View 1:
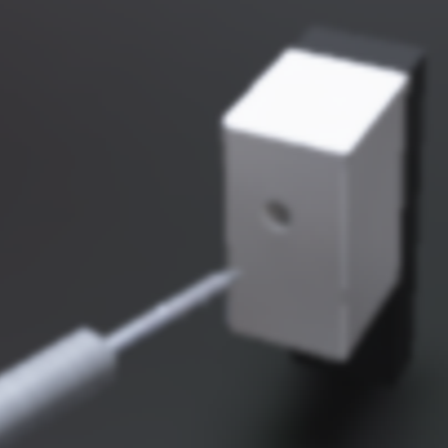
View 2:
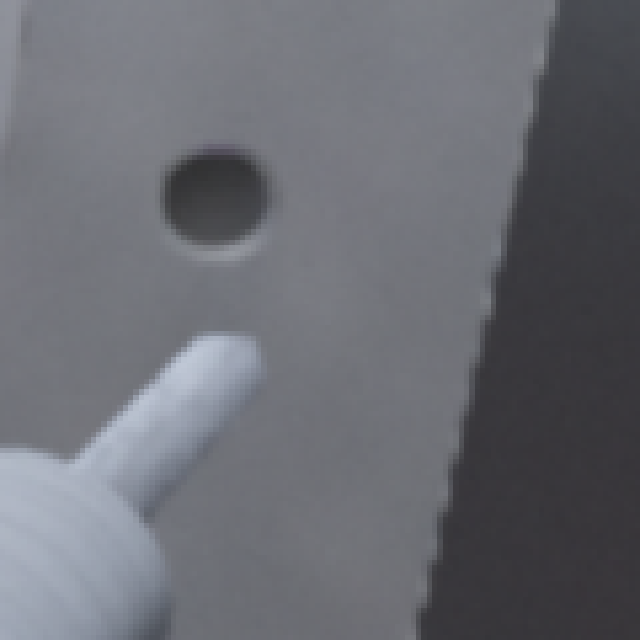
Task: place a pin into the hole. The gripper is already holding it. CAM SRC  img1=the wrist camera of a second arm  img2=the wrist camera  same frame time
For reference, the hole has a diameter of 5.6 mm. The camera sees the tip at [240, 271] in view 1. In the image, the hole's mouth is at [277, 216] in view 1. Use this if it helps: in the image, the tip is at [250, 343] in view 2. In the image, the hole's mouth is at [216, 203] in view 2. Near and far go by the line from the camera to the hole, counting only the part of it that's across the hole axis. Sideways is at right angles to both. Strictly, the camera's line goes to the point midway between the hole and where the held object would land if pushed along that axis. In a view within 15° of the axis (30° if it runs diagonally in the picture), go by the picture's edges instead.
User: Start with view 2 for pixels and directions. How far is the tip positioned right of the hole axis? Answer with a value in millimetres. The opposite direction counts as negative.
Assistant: -1.1
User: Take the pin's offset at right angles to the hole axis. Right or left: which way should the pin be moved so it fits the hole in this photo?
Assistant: right
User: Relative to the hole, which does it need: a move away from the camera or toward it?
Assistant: toward
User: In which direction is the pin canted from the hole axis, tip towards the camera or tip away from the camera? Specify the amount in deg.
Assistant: Away, 10°
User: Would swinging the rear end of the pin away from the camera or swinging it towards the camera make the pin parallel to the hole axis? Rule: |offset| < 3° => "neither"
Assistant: Away
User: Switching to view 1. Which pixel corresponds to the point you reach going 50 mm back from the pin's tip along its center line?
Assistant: [36, 393]
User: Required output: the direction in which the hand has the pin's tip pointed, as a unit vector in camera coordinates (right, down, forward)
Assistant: [0.65, -0.39, 0.65]
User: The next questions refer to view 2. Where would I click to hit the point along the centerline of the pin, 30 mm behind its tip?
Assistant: [74, 533]
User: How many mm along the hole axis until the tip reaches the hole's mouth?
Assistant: 17.4 mm
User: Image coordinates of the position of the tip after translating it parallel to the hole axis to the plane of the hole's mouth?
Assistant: [208, 239]
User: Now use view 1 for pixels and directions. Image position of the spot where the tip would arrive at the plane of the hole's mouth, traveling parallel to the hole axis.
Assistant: [277, 224]
